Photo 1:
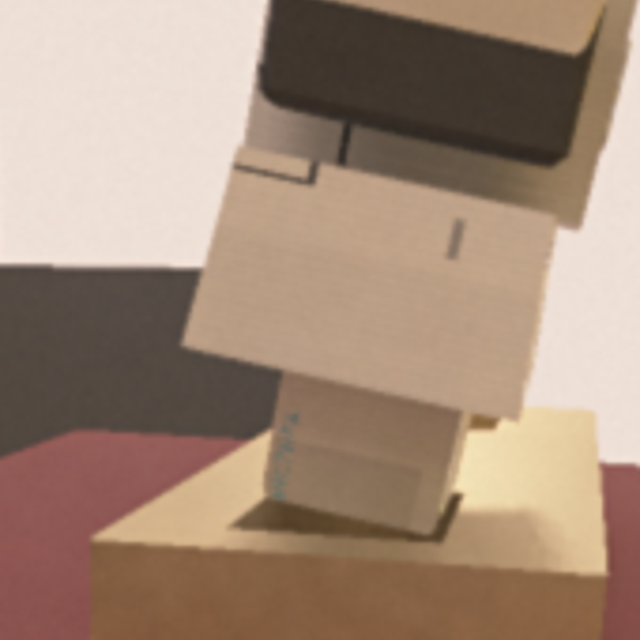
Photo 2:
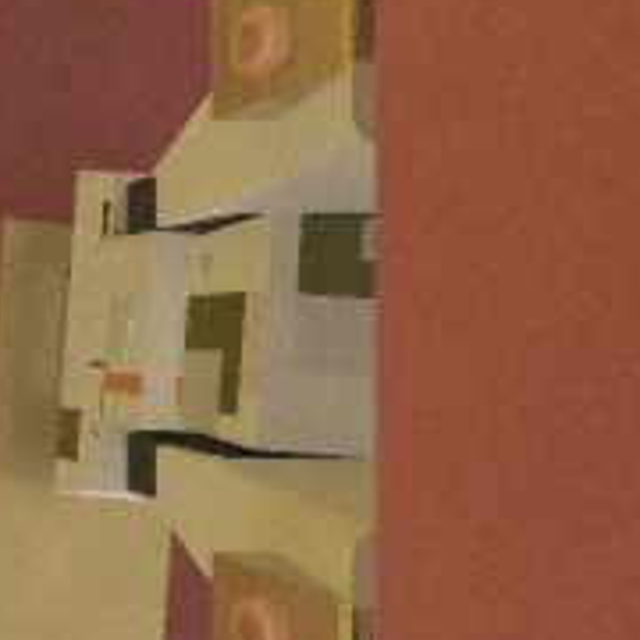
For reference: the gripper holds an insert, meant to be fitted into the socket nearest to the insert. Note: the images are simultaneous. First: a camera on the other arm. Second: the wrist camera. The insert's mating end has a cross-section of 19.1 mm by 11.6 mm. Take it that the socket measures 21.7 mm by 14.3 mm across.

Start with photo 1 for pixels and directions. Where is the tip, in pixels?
(364, 496)
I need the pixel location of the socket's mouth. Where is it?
(355, 509)
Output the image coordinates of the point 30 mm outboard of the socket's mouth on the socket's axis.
(376, 38)
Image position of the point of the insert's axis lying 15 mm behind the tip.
(410, 274)
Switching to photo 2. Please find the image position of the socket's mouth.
(101, 343)
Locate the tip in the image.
(102, 336)
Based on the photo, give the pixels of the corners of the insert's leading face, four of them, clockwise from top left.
(70, 274), (143, 279), (134, 399), (61, 393)
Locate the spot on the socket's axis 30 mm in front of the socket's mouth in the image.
(247, 344)
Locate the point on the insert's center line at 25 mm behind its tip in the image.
(190, 336)
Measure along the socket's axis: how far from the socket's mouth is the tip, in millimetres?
1.1 mm
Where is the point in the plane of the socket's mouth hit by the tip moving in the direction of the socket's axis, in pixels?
(98, 336)
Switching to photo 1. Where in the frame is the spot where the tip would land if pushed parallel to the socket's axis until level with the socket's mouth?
(363, 511)
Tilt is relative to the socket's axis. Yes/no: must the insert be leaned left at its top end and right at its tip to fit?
yes
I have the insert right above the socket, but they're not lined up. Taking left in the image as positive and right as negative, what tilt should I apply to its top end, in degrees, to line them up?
9°
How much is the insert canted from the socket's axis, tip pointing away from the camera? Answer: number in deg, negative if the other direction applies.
0
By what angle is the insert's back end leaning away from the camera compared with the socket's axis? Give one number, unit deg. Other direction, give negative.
0
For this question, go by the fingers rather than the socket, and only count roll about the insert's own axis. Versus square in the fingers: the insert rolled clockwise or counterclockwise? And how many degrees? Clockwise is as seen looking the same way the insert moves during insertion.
4° clockwise
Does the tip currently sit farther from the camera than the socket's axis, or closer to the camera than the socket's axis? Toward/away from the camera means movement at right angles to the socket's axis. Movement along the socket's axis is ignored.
closer
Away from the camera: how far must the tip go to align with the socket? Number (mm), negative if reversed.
1.0
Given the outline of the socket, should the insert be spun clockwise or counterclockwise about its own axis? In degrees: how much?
1° clockwise
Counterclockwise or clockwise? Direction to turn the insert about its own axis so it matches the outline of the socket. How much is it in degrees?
1° clockwise
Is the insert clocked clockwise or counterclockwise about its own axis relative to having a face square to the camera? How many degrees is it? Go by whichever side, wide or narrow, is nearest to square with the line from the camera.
5° clockwise
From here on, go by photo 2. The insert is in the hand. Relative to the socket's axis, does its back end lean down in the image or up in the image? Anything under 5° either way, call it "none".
none
